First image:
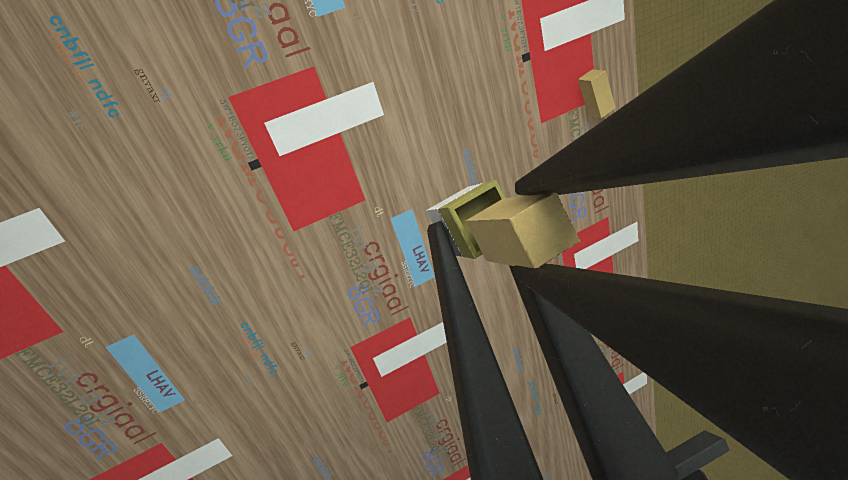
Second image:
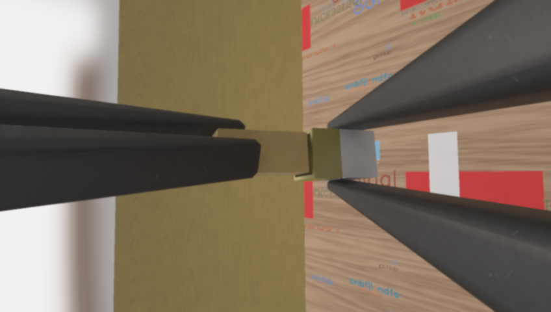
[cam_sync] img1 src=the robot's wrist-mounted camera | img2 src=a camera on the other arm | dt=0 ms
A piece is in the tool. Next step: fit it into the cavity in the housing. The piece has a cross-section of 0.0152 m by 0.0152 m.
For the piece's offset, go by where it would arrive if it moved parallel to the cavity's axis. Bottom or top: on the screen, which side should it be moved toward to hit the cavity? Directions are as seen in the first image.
top
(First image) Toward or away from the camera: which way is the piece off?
Away from the camera
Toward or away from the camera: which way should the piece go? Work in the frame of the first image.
Toward the camera
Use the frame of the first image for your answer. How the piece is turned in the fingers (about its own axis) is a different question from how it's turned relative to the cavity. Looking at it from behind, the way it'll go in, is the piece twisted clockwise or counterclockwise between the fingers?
counterclockwise
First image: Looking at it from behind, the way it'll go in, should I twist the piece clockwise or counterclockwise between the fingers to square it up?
clockwise
